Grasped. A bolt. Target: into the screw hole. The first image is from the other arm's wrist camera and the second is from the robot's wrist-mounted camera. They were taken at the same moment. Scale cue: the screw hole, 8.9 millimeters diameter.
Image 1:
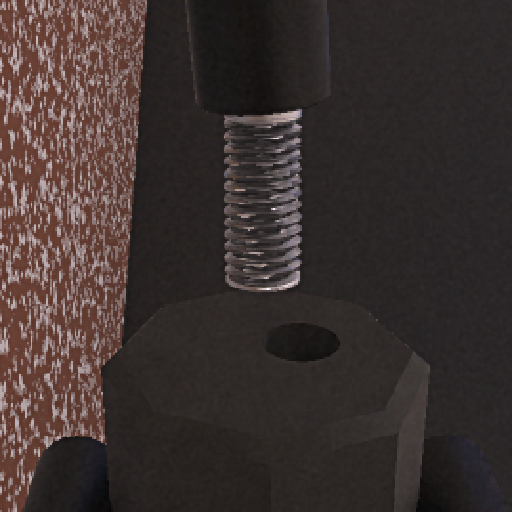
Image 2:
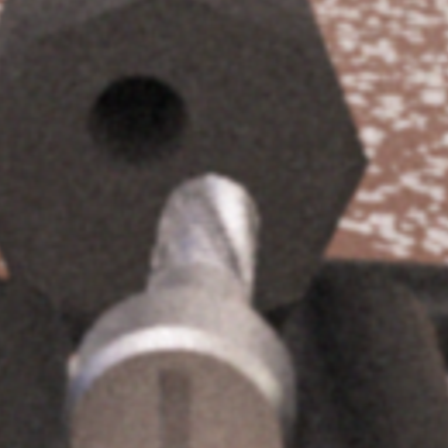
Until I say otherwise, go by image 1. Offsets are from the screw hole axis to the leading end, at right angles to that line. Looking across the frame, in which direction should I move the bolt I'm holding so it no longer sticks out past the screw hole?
To the right.

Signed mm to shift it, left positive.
-4 mm

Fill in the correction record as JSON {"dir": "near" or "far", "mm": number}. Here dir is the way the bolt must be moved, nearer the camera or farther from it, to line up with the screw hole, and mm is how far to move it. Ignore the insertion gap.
{"dir": "far", "mm": 6}

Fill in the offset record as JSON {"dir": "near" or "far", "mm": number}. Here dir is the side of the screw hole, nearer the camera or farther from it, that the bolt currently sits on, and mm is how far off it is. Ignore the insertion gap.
{"dir": "near", "mm": 6}

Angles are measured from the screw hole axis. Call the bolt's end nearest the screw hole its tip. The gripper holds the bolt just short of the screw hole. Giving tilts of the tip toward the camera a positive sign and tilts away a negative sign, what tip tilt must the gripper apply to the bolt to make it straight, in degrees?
-6°
